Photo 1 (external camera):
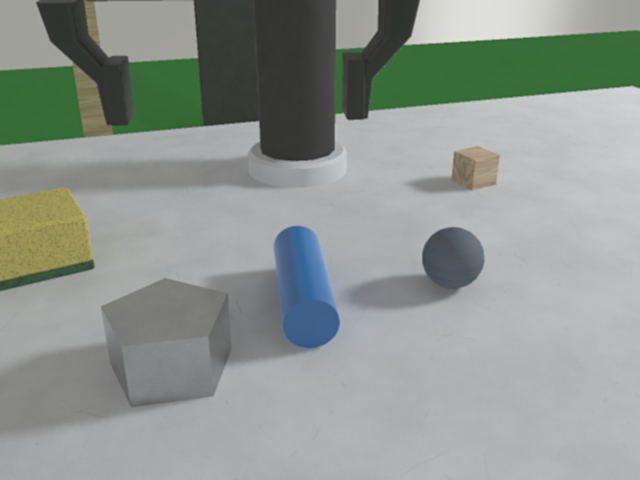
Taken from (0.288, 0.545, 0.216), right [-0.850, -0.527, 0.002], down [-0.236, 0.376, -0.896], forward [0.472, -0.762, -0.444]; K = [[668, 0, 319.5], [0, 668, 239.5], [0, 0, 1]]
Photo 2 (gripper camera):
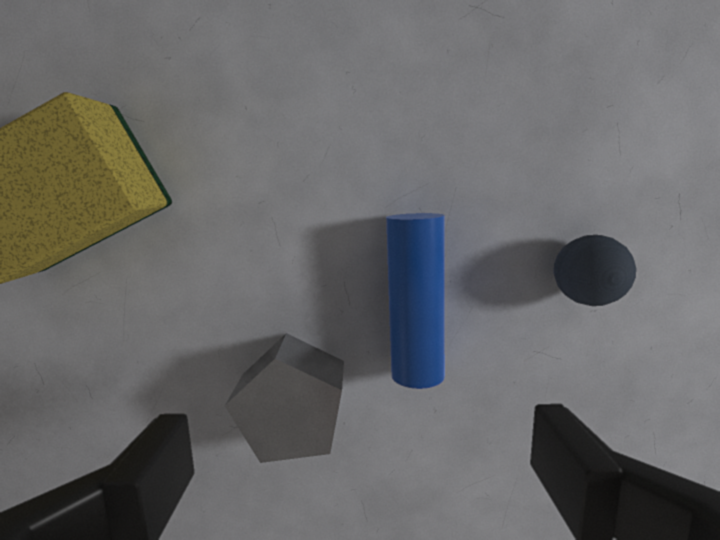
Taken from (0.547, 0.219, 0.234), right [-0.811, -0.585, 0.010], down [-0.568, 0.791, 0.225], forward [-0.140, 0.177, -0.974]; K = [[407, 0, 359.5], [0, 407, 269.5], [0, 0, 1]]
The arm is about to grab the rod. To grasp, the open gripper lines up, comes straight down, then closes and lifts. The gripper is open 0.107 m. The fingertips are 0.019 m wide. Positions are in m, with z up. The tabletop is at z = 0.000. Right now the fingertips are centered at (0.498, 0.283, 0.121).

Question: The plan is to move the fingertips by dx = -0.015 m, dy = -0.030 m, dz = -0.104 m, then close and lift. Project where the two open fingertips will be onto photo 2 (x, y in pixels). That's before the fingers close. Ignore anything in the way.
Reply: (316, 299) and (509, 294)

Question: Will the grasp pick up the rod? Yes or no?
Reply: Yes
